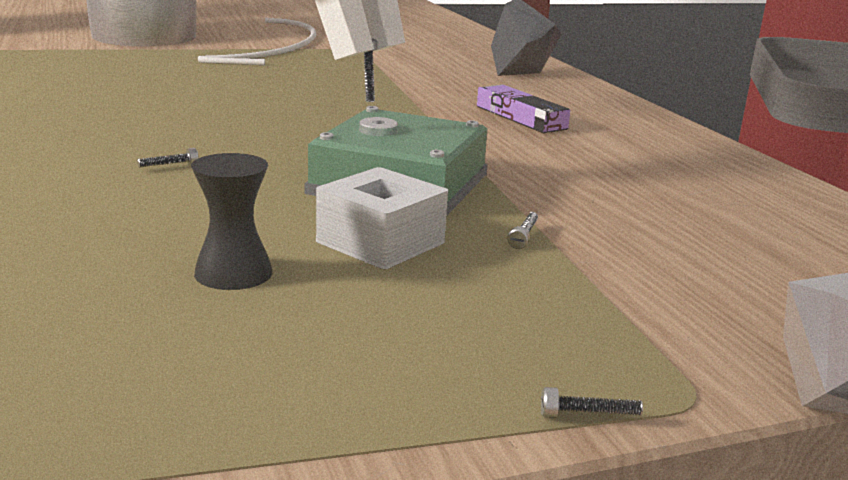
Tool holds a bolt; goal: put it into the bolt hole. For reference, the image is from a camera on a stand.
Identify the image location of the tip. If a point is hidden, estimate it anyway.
(370, 101)
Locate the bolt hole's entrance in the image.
(378, 122)
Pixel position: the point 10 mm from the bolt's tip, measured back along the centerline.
(369, 77)
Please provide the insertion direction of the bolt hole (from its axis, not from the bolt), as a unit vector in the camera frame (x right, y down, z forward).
[-0.05, 0.92, 0.39]
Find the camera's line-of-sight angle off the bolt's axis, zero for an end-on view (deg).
75
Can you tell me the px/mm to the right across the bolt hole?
2.4
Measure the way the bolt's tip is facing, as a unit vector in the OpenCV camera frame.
[0.02, 0.92, 0.40]
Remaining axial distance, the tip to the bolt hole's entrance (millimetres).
8.5 mm
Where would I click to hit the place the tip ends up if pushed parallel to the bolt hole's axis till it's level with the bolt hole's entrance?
(369, 121)
